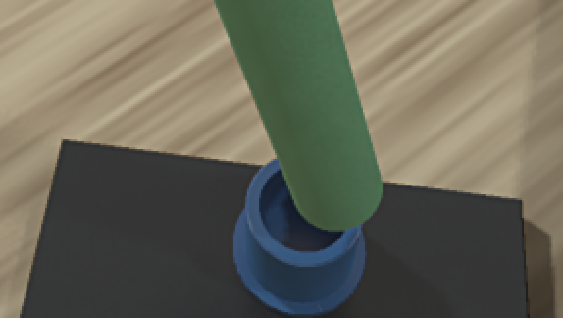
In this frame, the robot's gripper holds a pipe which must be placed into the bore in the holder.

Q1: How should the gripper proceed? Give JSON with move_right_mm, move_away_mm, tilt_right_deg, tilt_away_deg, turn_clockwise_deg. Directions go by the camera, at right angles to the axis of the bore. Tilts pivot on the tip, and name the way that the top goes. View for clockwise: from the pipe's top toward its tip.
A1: {"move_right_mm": -5.0, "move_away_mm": 0.4, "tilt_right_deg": 13, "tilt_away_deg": 1, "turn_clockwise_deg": 0}

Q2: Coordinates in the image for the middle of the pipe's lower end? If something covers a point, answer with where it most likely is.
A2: x=337, y=186

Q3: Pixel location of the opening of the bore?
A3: x=304, y=206

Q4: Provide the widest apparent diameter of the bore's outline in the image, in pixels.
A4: 93

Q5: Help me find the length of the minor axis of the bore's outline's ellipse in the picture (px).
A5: 86

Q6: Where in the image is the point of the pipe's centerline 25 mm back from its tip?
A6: x=311, y=112

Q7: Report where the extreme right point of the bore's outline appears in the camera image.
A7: x=349, y=216

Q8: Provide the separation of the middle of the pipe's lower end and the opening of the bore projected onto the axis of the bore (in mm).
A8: 11.4

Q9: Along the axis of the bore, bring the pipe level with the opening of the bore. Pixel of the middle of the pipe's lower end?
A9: x=331, y=214

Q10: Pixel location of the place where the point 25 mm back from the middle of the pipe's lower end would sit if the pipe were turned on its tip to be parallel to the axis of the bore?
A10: x=350, y=115
